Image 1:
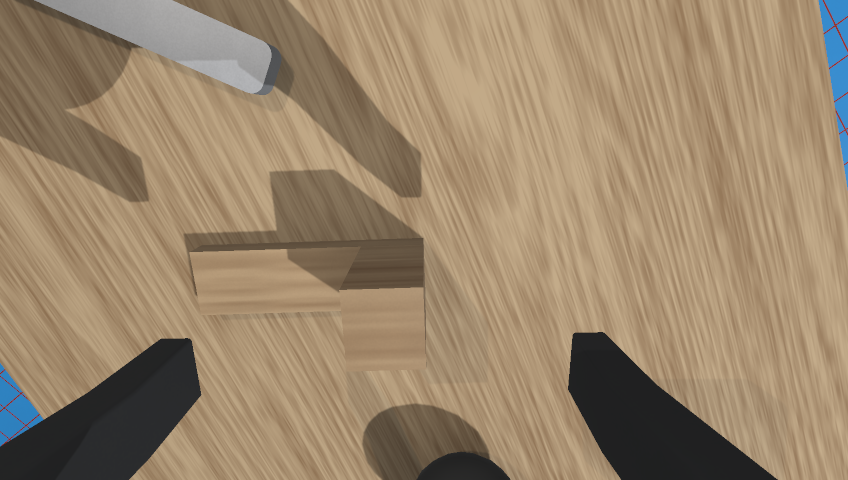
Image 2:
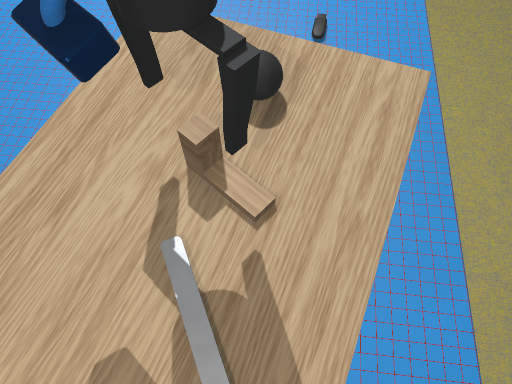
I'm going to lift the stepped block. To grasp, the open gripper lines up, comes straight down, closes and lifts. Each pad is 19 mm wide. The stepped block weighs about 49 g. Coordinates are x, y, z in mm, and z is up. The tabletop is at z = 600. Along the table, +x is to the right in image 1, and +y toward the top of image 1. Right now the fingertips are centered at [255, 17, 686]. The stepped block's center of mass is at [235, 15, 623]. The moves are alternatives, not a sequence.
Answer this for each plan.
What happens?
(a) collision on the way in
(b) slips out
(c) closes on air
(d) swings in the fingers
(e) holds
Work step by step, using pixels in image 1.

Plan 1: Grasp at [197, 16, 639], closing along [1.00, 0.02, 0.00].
Open fingertips: [112, 304] and [386, 299]
Their height above the table: 39 mm
Way in: a finger hits the stepped block at [406, 301].
Answer: a

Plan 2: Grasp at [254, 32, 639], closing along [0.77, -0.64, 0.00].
Open fingertips: [274, 171] and [494, 344]
Their height above the table: 39 mm
Way in: clear.
The fingers overlap it by 24 mm from their tips.
They meet a corner or a slope.
That's too steep for friction to hold.
Answer: b
